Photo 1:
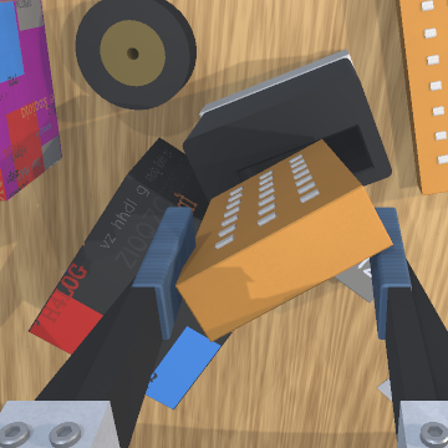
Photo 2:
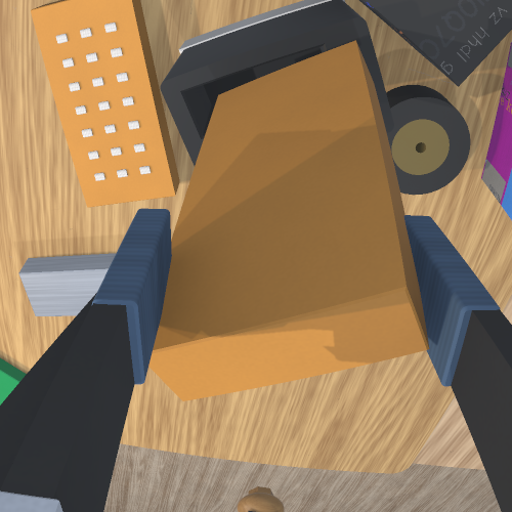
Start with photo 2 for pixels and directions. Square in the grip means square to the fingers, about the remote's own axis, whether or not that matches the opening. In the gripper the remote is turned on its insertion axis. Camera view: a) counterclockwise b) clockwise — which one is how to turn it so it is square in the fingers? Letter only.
b
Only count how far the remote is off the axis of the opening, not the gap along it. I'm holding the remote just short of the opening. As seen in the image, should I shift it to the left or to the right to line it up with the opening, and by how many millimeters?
To the left, 11.6 mm
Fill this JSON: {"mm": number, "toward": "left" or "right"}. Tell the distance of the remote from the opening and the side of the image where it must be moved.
{"mm": 11.6, "toward": "left"}
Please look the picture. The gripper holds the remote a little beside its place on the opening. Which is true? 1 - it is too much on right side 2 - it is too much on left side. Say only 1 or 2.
1
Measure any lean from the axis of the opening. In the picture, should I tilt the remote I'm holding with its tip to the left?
Yes
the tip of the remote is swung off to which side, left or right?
right
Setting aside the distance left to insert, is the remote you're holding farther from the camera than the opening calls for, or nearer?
Nearer
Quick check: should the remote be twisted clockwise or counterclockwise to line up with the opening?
clockwise
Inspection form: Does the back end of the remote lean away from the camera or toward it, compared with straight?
The back end leans 8° away from the camera.
